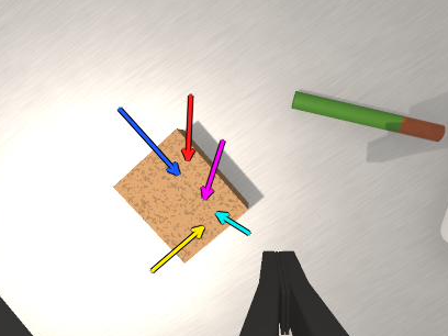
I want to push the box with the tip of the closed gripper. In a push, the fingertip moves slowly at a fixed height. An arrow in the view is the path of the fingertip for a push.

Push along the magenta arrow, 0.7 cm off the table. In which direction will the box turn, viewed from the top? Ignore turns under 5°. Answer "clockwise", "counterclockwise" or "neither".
clockwise

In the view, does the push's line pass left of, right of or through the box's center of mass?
Right of it

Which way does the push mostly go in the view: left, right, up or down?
down

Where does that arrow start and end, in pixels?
From (222, 141) to (204, 197)
